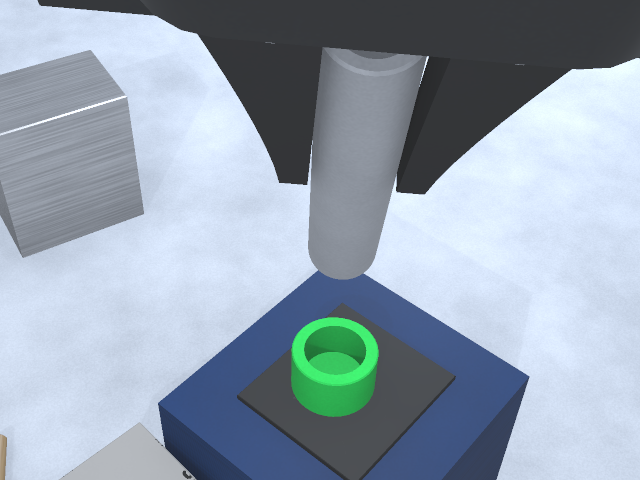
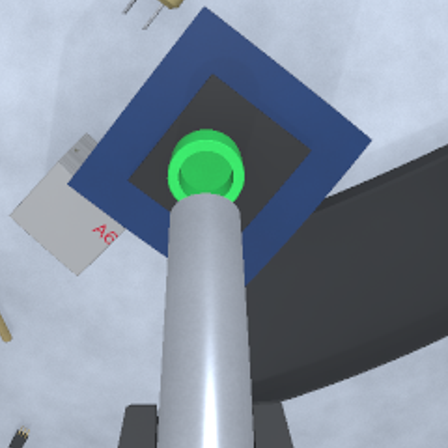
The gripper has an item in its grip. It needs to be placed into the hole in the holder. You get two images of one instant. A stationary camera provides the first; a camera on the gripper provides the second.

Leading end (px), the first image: [342, 246]
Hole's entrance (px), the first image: [335, 349]
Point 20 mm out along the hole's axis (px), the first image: [338, 307]
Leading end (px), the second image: [205, 217]
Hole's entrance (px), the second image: [205, 177]
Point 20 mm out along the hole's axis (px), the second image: [205, 196]
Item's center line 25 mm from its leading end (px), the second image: [205, 292]
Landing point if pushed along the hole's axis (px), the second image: [206, 171]
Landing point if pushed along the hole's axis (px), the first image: [335, 344]

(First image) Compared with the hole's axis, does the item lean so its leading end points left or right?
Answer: Left

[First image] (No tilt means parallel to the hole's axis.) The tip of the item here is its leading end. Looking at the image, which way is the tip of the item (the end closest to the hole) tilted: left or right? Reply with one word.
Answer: left

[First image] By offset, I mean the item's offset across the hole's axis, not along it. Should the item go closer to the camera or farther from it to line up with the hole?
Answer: Closer

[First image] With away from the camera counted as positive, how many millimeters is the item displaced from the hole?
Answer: 2.1 mm

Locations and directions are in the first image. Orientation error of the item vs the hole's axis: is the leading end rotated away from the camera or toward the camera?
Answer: Away
